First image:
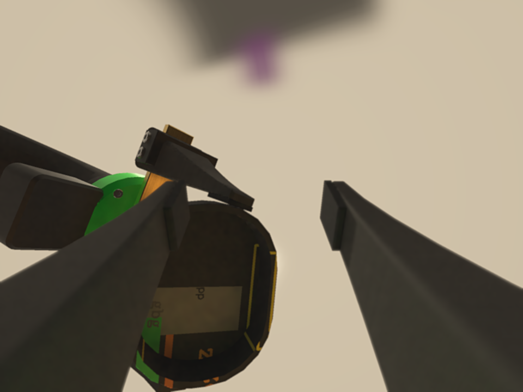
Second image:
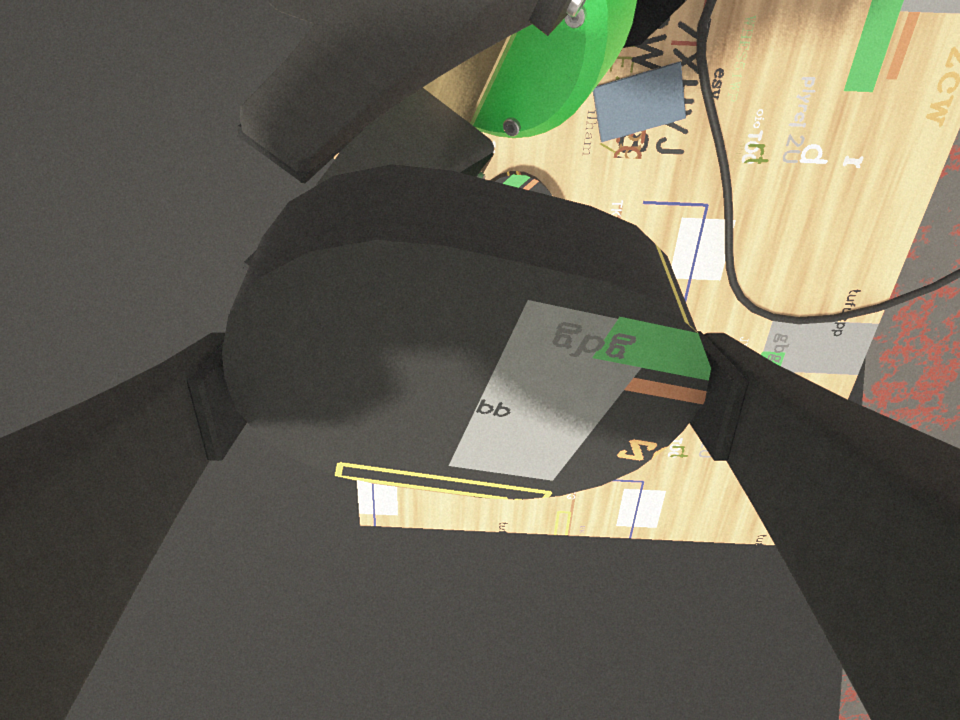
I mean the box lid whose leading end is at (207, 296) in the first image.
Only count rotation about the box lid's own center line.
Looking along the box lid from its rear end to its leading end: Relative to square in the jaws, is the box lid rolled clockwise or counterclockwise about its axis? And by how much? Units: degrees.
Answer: 15° clockwise

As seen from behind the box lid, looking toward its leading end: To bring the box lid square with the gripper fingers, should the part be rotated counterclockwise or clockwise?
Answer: counterclockwise

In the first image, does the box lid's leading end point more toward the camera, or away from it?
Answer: toward

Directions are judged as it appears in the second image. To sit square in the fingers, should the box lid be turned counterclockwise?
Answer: yes
